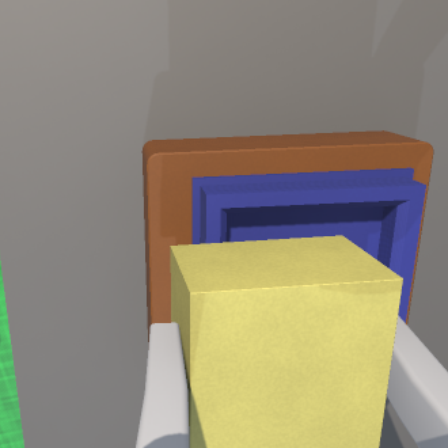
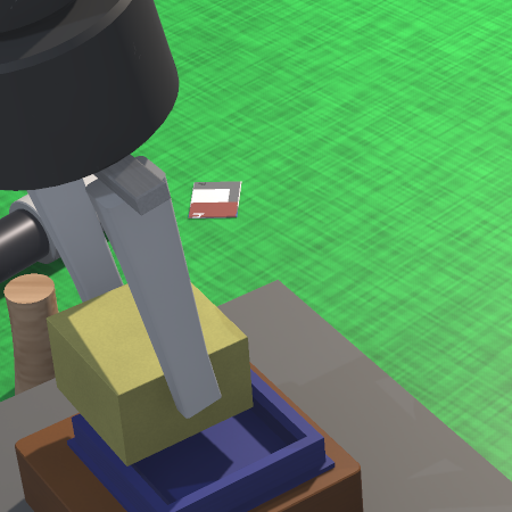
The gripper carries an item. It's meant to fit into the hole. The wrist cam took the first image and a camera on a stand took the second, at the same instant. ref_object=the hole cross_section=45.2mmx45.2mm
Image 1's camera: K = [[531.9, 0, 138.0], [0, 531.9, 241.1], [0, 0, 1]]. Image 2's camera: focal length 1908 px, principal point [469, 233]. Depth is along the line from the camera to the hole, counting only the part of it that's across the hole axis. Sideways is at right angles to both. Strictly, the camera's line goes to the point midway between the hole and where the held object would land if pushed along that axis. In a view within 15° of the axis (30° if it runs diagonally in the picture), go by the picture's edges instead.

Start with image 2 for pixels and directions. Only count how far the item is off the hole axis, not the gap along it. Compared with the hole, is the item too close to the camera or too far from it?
Too far
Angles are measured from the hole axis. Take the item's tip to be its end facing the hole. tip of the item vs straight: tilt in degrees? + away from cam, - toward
+2°
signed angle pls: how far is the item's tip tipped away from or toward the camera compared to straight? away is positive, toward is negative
+2°
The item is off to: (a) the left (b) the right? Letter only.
a
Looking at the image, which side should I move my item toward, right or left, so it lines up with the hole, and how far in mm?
Right, 11.5 mm
